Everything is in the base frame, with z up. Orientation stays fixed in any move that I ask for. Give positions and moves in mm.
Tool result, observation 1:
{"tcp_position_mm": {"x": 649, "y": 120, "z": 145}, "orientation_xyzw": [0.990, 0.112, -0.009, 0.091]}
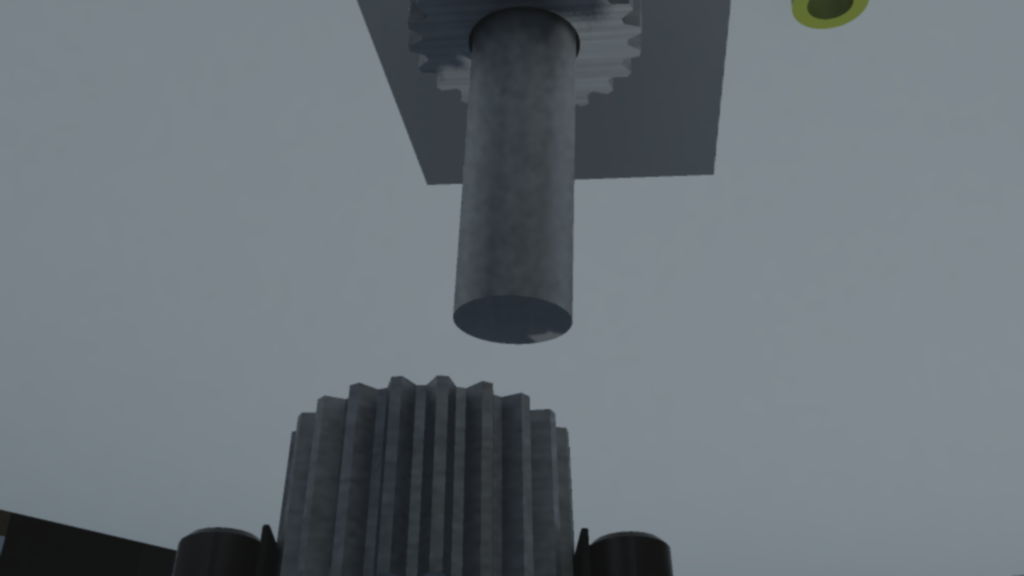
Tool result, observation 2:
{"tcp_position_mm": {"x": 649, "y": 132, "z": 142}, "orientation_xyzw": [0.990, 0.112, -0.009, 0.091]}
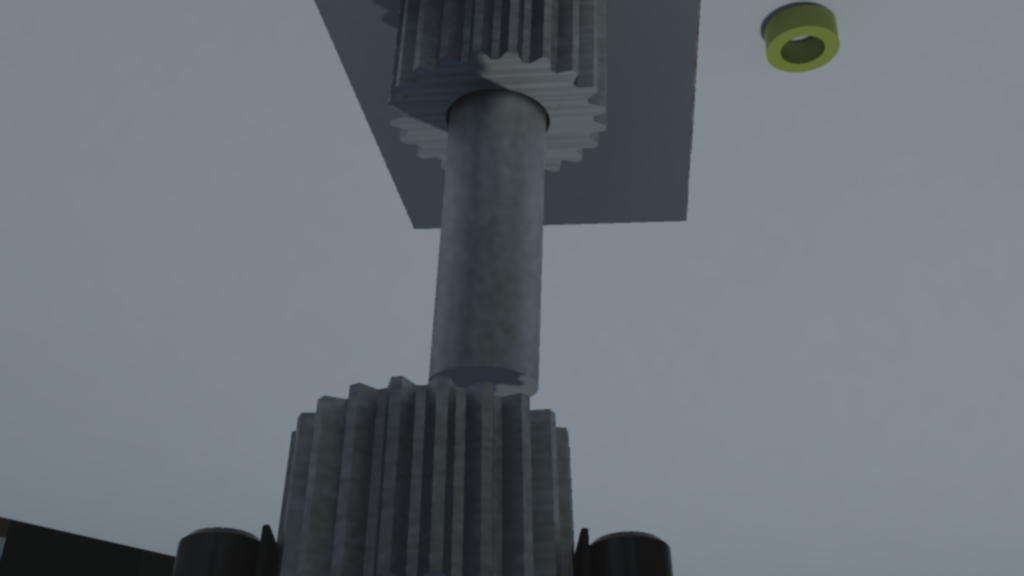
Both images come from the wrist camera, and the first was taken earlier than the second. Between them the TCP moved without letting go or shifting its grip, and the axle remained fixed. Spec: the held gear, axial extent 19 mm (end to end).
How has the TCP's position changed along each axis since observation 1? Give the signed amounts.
{"x": 0, "y": 12, "z": -3}

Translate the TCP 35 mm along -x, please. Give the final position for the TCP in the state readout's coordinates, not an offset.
{"x": 614, "y": 132, "z": 142}

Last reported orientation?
[0.990, 0.112, -0.009, 0.091]
